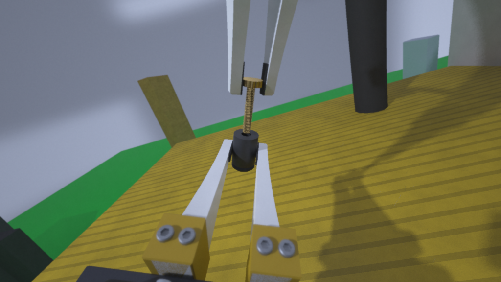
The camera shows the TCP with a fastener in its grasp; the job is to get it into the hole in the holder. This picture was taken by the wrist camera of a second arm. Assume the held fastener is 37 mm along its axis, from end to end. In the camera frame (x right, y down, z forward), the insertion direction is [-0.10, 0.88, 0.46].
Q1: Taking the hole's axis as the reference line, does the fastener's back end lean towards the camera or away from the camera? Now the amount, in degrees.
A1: 0°

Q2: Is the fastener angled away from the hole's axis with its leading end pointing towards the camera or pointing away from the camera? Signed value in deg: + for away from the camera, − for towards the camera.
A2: 0

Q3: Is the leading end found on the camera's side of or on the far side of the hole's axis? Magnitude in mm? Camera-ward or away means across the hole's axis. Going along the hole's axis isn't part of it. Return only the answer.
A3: 0.0 mm

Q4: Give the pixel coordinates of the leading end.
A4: (246, 131)

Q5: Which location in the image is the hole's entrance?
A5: (246, 134)

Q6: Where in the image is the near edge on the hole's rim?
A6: (246, 136)

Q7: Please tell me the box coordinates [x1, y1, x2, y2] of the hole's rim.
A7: [241, 131, 251, 136]

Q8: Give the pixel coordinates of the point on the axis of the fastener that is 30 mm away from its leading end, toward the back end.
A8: (250, 90)

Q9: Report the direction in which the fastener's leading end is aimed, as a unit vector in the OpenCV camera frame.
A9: [-0.10, 0.88, 0.46]

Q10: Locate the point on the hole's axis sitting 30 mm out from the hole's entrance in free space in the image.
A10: (250, 93)

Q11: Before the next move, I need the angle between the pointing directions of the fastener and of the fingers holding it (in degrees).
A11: 1°

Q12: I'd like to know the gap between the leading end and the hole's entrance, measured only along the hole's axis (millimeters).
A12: 1.8 mm

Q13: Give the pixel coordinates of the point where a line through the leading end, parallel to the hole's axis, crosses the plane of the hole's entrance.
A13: (246, 134)
